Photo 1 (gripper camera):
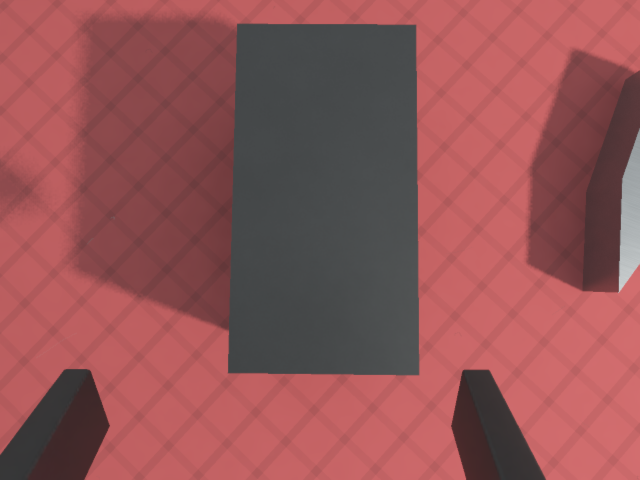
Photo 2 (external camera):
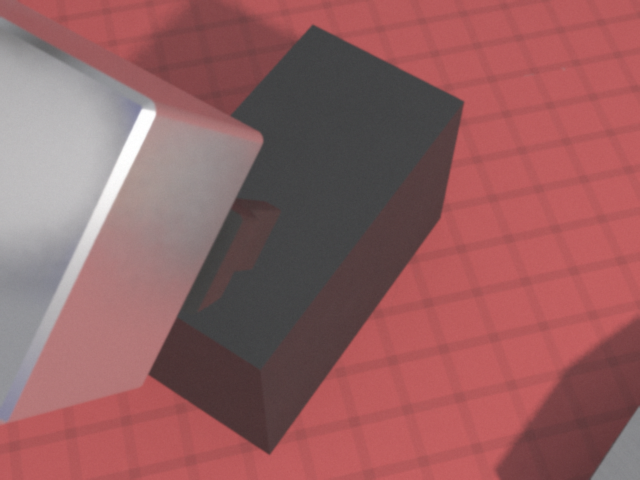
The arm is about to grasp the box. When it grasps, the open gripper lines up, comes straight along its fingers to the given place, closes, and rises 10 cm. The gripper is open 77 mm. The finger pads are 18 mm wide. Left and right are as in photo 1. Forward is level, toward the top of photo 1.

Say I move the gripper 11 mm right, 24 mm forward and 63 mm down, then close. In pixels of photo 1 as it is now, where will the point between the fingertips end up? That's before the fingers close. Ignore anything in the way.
[328, 285]

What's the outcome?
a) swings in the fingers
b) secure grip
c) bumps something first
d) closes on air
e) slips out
d
